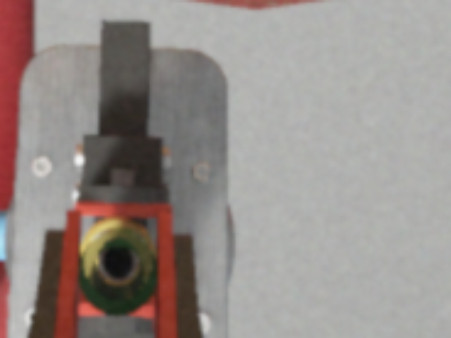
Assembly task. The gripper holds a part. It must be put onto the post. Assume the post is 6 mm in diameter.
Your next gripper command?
It's lined up and straight, so slide it straight on.
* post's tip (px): [117, 262]
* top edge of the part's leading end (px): [117, 227]
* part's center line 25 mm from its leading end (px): [117, 271]
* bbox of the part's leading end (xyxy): [84, 227, 151, 297]
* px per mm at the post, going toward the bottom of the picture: 7.3
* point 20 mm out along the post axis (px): [118, 269]
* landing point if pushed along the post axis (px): [118, 262]
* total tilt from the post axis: 0°
